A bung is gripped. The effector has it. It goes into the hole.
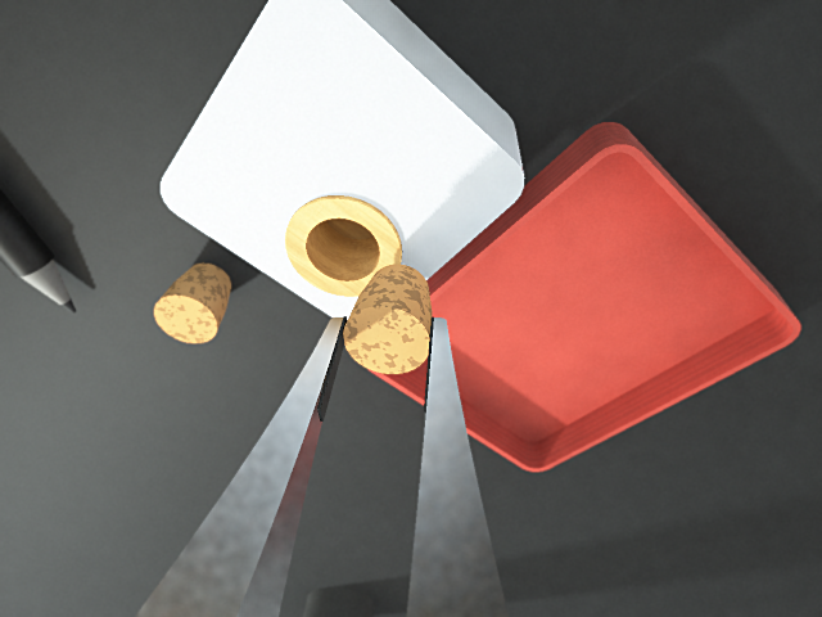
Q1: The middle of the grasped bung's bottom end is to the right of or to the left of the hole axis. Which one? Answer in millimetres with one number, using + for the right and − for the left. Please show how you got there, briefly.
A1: Leading end at (399, 289), hole at (342, 251)
Gap along the axis ≈ 6.2 mm
Pushed straight in, it lands at (401, 277)
Its miss has a component of 63.1 px to the right
Scale that way ≈ 3.17 px/mm
Offset = 63.1 / 3.17 = 19.9 mm
=> 19.9
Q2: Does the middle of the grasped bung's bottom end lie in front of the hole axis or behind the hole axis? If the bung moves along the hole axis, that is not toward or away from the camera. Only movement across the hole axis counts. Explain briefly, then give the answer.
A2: Leading end at (399, 289), hole at (342, 251)
Gap along the axis ≈ 6.2 mm
Pushed straight in, it lands at (401, 277)
Its miss has a component of 11.9 px away from the viewer
Scale that way ≈ 2.58 px/mm
Offset = 11.9 / 2.58 = 4.6 mm
=> behind
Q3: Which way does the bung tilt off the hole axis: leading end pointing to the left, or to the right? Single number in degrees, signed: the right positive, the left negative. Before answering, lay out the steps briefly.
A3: Leading end at (399, 289)
20 mm back along its center line: (389, 329)
If it were straight, that would be at (393, 331)
The difference has a component of 4.0 px to the left
At about 3.53 px/mm, that's 4.0 / 3.53 = 1.1 mm
Its rear end leans asin(1.1 / 20) = 3° that way, so its leading end points to the right
=> 3
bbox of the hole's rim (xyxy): [305, 218, 380, 281]
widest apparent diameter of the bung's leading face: 58 px
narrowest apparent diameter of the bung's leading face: 47 px
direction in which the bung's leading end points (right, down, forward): [0.13, -0.59, 0.79]
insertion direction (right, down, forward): [0.08, -0.63, 0.77]
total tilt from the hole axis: 4°
